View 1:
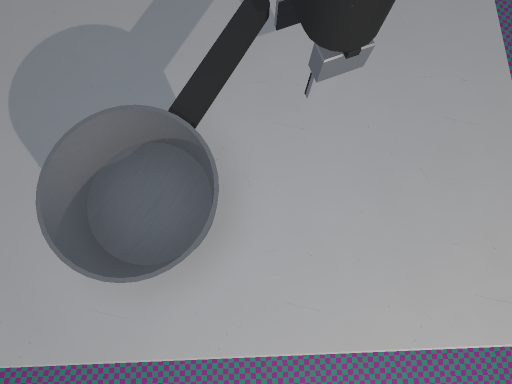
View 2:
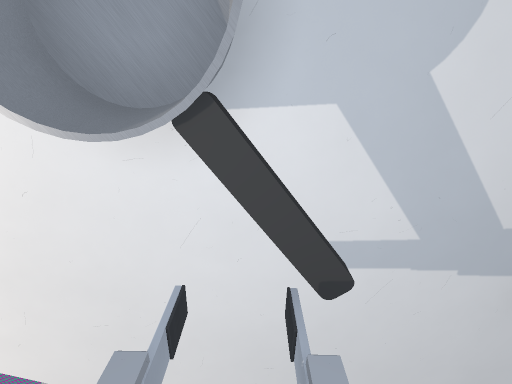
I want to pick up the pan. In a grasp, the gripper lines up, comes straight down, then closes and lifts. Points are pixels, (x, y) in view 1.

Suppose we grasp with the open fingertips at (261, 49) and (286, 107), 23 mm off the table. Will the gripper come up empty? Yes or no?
Yes
